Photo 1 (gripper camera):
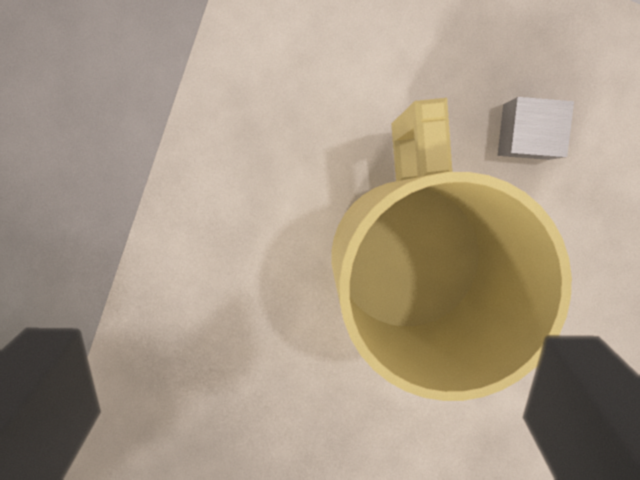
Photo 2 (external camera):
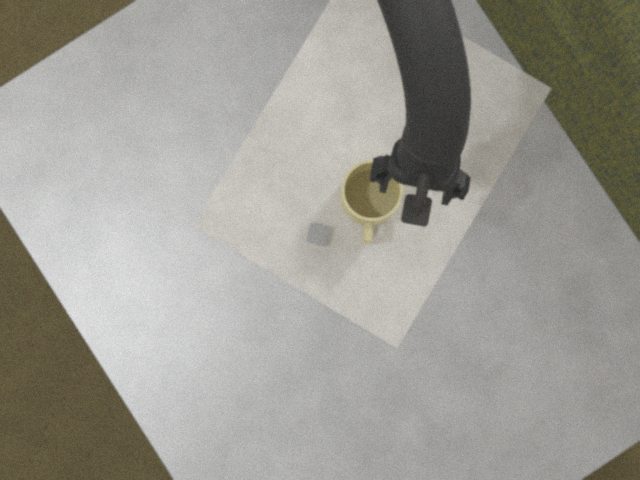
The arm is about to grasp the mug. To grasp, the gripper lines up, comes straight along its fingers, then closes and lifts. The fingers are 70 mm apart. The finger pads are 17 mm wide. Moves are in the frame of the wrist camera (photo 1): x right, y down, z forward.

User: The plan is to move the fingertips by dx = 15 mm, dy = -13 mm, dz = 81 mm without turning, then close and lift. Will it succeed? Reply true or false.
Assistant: false

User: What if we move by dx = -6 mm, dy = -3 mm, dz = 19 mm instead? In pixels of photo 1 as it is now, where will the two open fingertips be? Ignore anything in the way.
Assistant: (110, 332) and (461, 337)
